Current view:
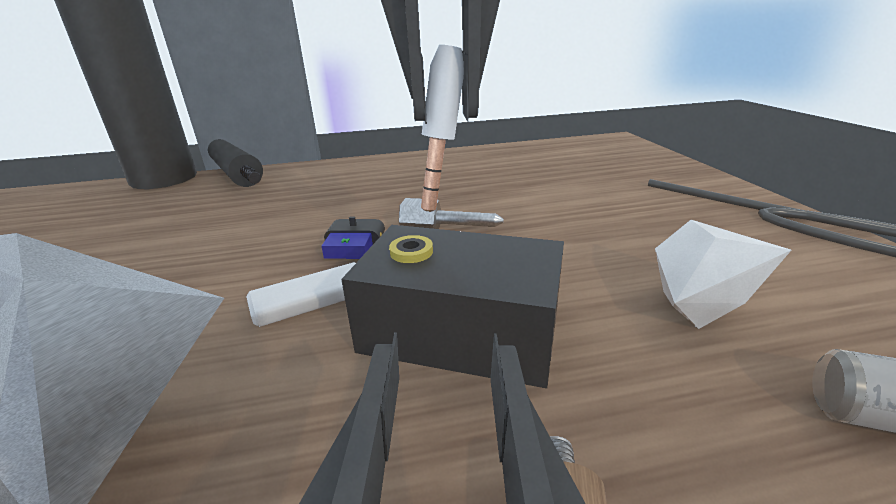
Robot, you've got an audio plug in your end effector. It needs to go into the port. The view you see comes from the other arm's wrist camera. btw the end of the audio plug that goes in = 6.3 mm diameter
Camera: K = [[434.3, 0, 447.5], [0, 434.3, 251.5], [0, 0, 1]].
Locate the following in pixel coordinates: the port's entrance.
[411, 245]
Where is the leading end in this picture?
[428, 210]
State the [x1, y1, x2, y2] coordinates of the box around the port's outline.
[402, 241, 419, 249]
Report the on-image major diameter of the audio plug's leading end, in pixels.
11 px
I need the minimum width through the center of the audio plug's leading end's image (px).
3 px
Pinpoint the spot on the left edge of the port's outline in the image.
[402, 245]
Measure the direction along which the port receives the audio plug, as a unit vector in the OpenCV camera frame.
[0.04, 0.87, 0.48]
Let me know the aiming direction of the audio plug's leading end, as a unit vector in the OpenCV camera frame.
[-0.15, 0.93, 0.34]
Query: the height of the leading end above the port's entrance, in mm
11.6 mm
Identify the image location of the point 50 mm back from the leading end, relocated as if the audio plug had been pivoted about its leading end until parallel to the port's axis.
[420, 81]
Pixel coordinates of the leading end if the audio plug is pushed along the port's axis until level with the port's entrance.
[429, 235]
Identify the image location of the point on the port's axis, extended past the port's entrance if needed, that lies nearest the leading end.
[408, 219]
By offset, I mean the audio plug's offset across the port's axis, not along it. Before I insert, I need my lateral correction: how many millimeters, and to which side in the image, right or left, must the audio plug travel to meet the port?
8.1 mm, left
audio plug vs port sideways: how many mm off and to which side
8.1 mm, right
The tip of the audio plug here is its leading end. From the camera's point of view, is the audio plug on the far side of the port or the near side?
The far side
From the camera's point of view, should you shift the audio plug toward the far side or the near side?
The near side
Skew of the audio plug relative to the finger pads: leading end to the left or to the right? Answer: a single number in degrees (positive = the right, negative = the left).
-11.2
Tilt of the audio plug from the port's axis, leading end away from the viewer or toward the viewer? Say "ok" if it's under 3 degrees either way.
toward
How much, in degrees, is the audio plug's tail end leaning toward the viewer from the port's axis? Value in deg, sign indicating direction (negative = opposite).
-8.0
